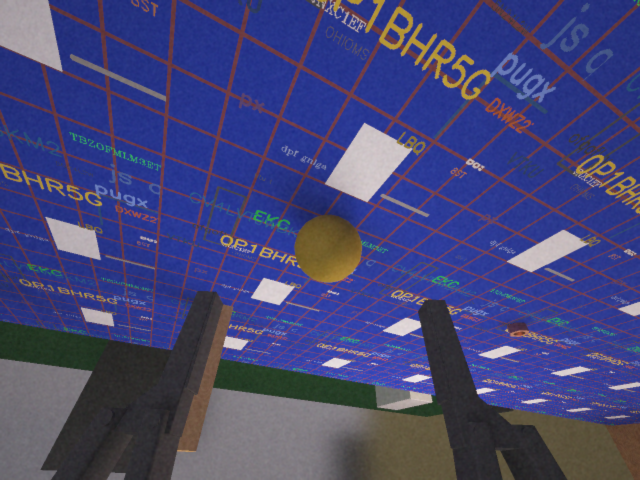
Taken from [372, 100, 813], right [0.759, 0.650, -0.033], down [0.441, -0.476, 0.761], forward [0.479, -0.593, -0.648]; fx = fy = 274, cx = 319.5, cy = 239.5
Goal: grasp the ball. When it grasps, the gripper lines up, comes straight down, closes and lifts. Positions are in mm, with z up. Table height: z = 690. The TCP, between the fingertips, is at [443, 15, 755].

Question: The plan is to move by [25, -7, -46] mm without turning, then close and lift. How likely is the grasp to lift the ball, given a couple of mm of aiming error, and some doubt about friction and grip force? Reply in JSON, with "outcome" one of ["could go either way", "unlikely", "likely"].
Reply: {"outcome": "likely"}
